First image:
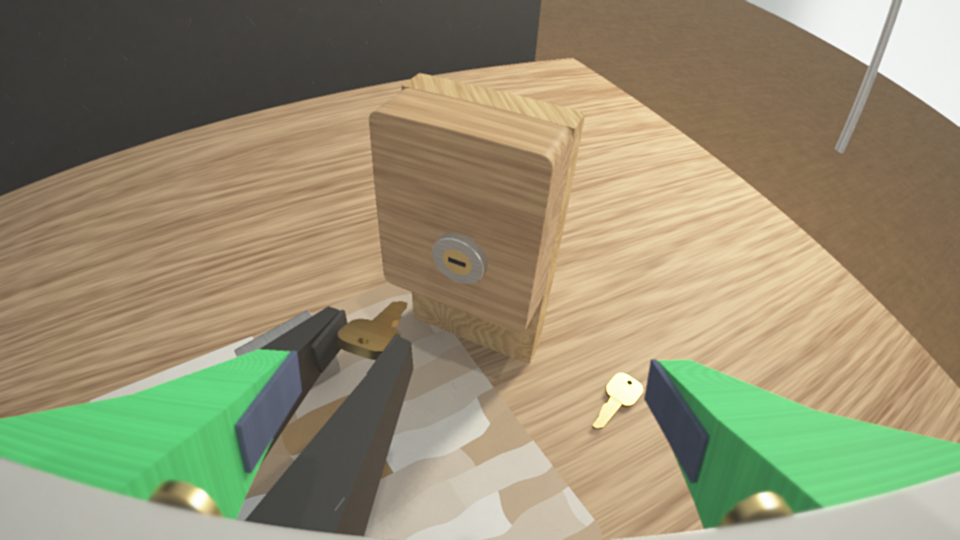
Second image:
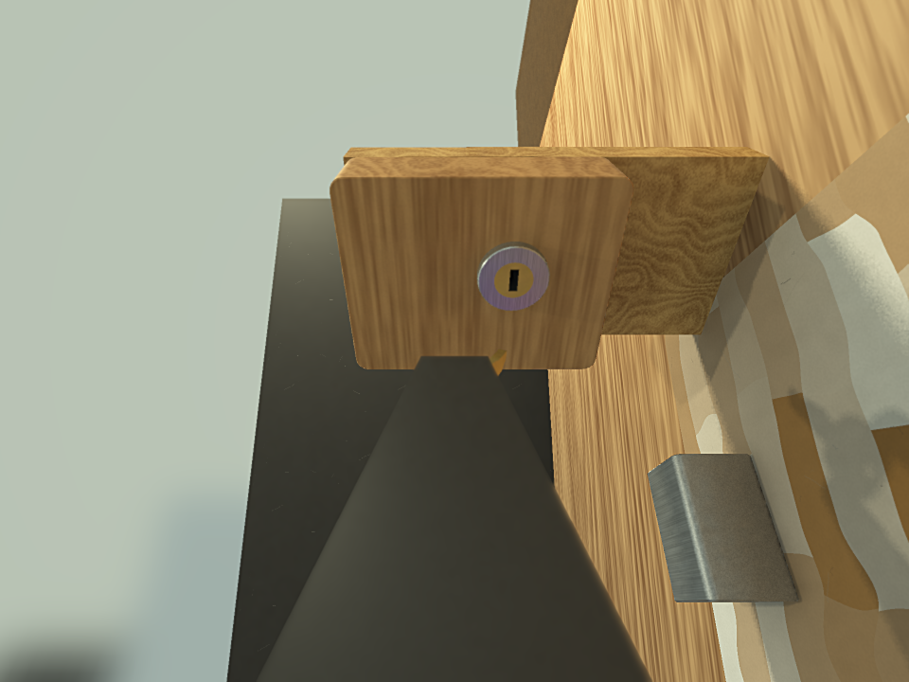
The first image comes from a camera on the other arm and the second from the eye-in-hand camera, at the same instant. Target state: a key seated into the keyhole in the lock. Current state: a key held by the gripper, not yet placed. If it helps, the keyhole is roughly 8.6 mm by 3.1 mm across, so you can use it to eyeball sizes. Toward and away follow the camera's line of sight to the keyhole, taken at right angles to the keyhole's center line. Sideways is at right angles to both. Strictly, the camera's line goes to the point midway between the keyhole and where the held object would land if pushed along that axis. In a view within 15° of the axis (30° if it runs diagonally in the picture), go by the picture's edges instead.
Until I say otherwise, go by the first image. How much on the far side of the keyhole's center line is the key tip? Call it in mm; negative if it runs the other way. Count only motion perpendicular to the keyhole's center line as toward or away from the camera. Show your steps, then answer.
The first image: tip at (404, 304), keyhole at (456, 262)
The second image: tip at (502, 353), keyhole at (513, 280)
Let g be the gap along the axis, d the offset away from the first image's camera, and s the offset to the right in the first image
s ≈ -6.9 mm
In the first image it looks 25.2 mm out along the axis: 0.76 g + 0.65 d + 0.01 s = 25.2
In the second image it looks -7.8 mm across the axis (right is positive): 0.75 d + 0.66 s = -7.8
Solving: g = 37.0 mm, d = -4.3 mm
Answer: -4.3
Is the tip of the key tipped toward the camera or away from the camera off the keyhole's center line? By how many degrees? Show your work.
If it were straight, the key would be seen about 57° from end-on
It's seen about 30° from end-on
Its back end leans 57 - 30 = 27° toward the camera, so its tip points away from the camera
Answer: 27° away
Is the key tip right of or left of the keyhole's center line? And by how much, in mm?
6.9 mm left
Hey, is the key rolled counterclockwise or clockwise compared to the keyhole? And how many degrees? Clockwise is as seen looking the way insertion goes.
0°
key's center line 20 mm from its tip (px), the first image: (384, 324)
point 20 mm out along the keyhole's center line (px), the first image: (435, 291)
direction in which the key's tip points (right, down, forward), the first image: [0.23, -0.29, 0.93]
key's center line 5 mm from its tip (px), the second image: (496, 360)
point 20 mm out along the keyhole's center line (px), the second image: (520, 310)
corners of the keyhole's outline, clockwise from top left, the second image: (510, 269), (519, 269), (517, 291), (508, 291)
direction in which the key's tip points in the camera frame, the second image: [0.43, -0.40, 0.80]
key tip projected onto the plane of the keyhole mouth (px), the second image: (493, 291)
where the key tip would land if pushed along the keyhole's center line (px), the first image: (448, 247)
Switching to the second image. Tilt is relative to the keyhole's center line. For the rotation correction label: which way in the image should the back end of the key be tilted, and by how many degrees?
Right, 23°
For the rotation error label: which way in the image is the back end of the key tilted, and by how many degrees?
Left, 23°
